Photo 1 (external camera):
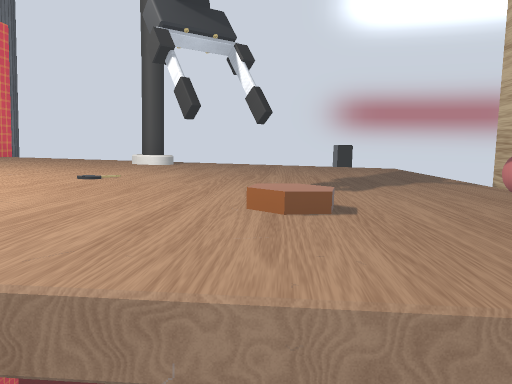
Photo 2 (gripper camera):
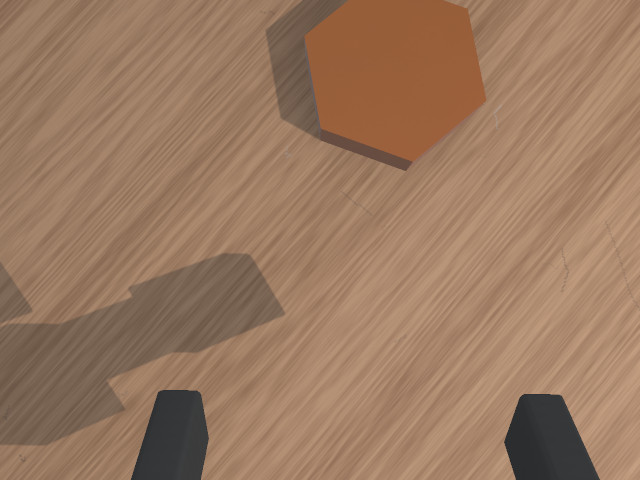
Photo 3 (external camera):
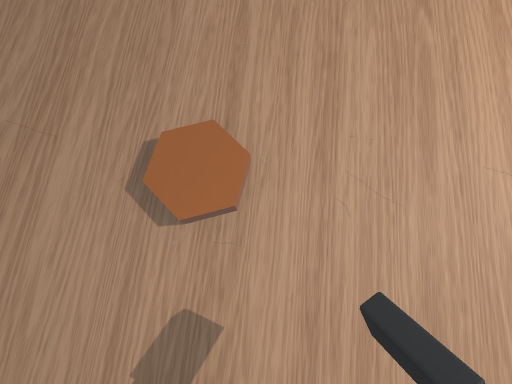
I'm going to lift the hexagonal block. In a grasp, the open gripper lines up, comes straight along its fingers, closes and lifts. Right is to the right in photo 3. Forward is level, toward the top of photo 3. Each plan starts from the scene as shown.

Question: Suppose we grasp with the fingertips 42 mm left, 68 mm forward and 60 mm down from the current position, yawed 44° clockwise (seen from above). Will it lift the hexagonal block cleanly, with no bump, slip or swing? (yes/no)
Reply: no

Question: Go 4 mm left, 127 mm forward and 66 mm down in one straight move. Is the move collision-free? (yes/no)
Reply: no

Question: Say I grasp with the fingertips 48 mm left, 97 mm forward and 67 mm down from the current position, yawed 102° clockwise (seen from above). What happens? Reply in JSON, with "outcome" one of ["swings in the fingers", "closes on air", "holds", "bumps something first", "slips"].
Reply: {"outcome": "bumps something first"}

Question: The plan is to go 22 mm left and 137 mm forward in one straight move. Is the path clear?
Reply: Yes

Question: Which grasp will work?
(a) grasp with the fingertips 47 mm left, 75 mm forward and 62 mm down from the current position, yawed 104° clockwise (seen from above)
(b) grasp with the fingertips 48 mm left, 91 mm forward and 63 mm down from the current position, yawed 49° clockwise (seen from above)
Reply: (b)

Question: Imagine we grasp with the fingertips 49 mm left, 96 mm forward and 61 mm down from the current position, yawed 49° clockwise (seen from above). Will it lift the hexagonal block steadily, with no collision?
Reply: Yes.

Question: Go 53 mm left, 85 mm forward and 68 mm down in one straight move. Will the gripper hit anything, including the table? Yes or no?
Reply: Yes
